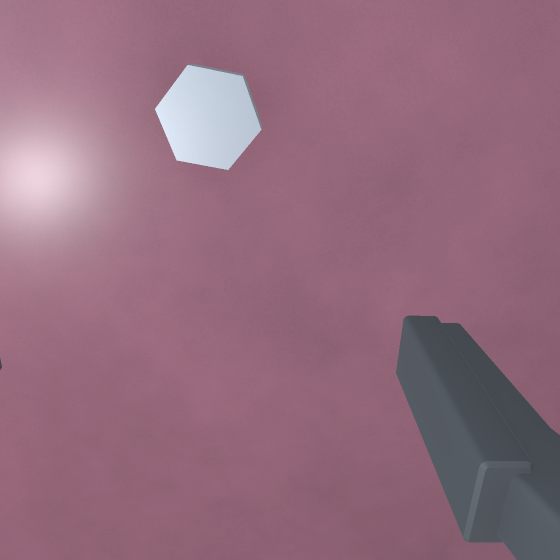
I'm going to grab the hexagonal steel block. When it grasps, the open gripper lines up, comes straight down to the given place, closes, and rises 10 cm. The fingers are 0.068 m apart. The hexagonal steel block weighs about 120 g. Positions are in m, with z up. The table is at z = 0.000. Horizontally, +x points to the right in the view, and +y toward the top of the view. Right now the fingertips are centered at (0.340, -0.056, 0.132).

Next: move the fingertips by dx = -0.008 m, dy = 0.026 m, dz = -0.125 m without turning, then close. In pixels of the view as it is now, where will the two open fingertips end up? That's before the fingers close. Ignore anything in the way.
(118, 107) and (304, 113)

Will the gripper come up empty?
No.
